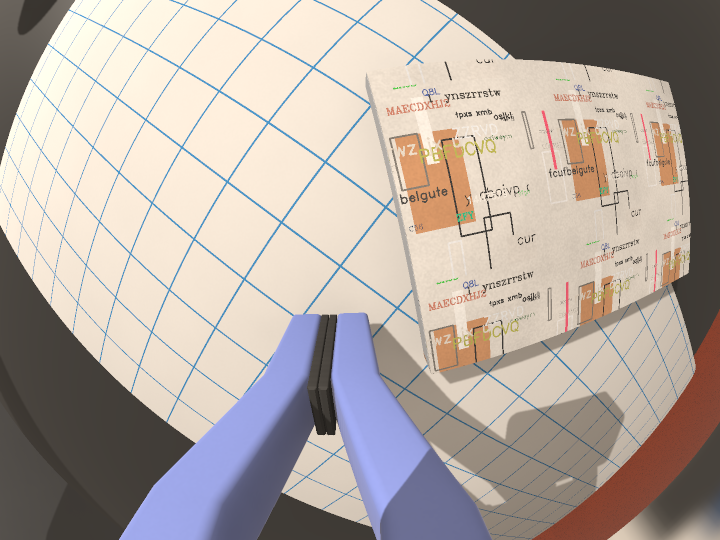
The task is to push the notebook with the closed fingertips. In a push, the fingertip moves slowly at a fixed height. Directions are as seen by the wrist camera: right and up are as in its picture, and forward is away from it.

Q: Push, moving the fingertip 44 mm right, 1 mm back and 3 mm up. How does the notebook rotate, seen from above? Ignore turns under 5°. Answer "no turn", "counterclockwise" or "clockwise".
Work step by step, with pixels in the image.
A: The push goes from (331, 337) to (473, 325).
In the image, it goes mostly right.
The center of mass is at (590, 192).
The push's line passes below the center of mass.
Pushing right, below the center of mass, turns it counterclockwise.
Answer: counterclockwise
